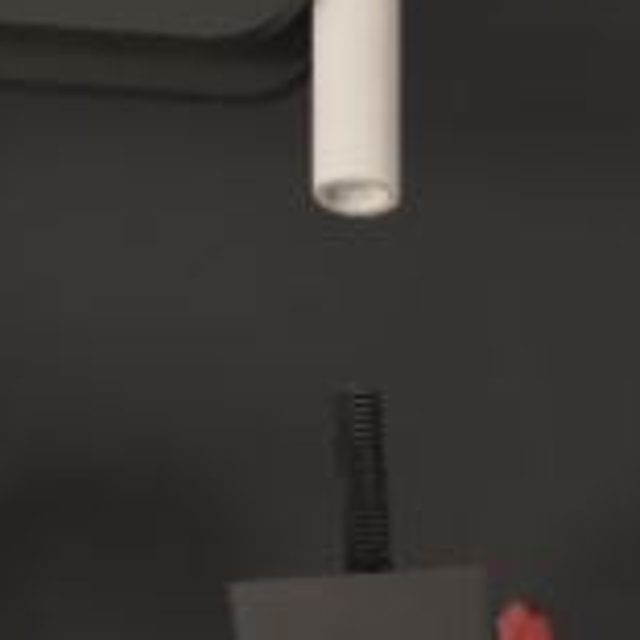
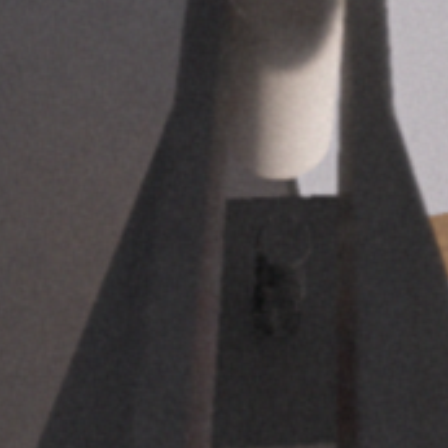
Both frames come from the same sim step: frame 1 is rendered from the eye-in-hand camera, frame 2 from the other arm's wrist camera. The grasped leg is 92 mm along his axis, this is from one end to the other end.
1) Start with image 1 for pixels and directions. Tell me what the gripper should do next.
Tilt the grasped leg's back end 4 degrees left, pivoting on its tip. Move the grasped leg 1.2 mm away from the camera. Then push it straight in.
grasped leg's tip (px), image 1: (355, 392)
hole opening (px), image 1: (356, 196)
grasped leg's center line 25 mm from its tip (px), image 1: (372, 609)
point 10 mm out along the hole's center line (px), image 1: (356, 285)
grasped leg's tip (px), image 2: (284, 240)
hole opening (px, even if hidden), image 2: (278, 131)
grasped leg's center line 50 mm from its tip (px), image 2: (269, 384)
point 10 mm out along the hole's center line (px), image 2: (275, 183)
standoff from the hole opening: 22.5 mm
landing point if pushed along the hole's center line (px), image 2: (291, 131)
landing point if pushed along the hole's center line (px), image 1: (355, 191)
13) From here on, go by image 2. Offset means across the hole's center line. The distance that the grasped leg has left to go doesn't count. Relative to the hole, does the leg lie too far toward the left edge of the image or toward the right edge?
It lies too far toward the right edge.
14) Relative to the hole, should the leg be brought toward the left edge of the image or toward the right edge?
It should be brought toward the left edge.
